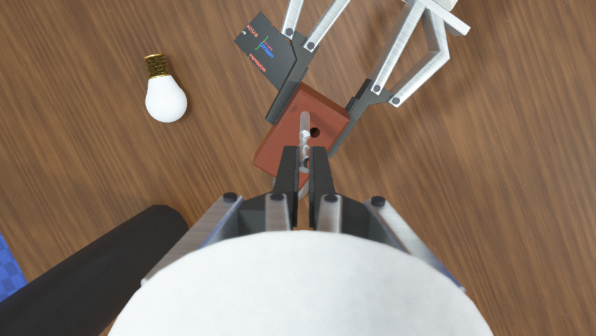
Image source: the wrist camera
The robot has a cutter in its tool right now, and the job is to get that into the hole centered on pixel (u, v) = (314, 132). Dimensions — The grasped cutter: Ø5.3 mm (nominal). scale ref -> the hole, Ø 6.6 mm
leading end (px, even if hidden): (305, 115)
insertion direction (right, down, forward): [0.02, -0.41, 0.91]
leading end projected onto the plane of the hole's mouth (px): (305, 110)
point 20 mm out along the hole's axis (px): (315, 145)
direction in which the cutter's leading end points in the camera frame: [0.02, -0.41, 0.91]

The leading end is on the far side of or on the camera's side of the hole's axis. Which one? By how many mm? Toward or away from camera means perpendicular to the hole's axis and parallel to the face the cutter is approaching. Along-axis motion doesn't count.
13.9 mm to the camera's side

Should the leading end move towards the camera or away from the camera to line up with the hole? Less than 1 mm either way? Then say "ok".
away
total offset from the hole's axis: 15.0 mm
